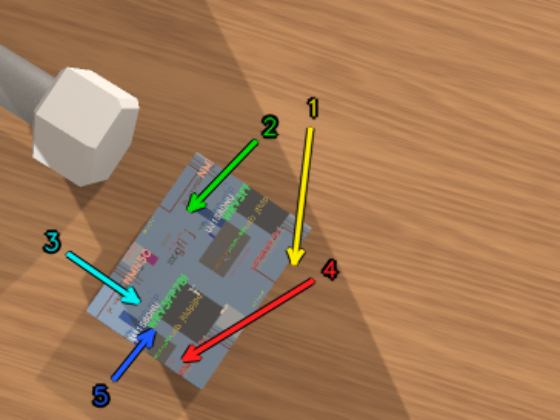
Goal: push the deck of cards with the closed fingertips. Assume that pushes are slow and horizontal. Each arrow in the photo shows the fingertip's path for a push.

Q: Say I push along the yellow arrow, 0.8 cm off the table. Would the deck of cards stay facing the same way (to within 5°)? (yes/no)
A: no
